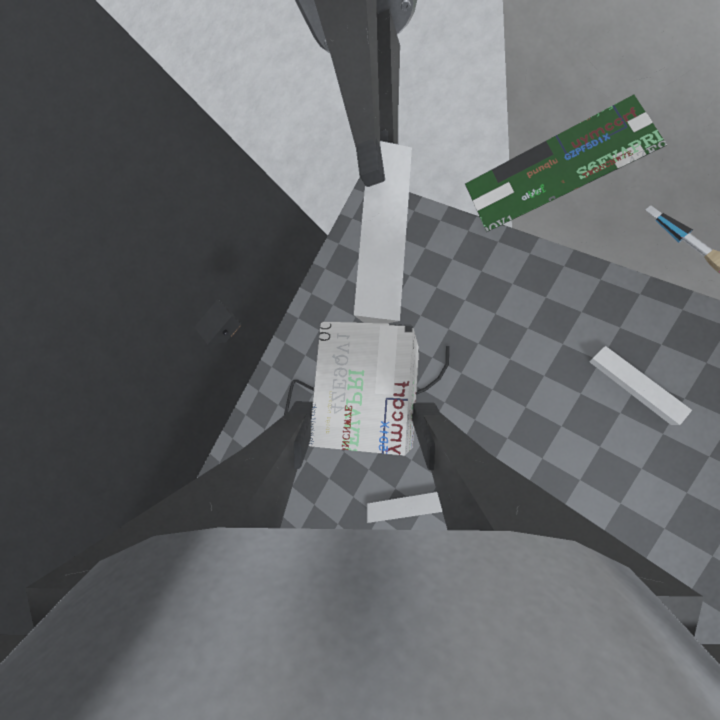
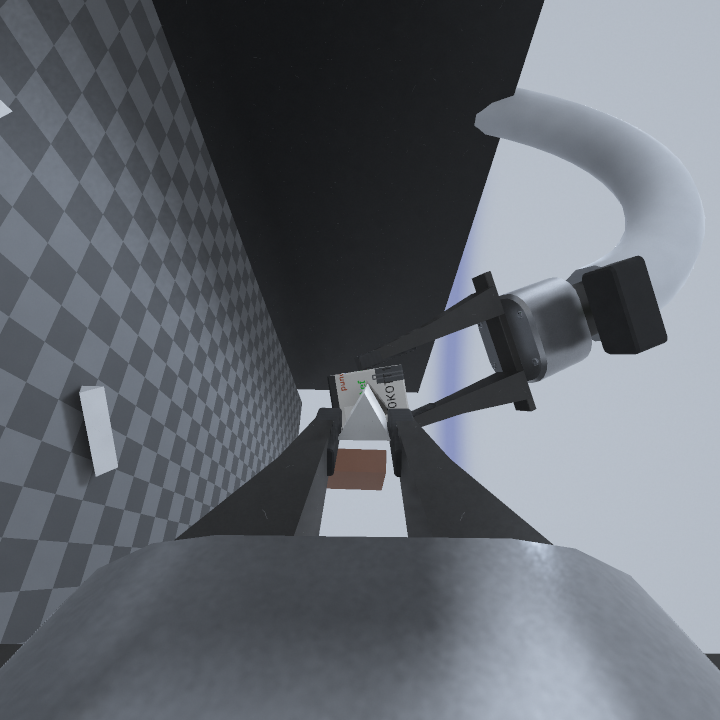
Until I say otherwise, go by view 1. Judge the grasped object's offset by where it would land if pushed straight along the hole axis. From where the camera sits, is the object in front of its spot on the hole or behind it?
behind
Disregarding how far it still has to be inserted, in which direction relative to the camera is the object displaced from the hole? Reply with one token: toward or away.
away
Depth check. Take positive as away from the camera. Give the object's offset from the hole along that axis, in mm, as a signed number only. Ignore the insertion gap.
+1.1
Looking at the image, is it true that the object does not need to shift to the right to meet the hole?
Yes
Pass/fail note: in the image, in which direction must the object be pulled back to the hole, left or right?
Left
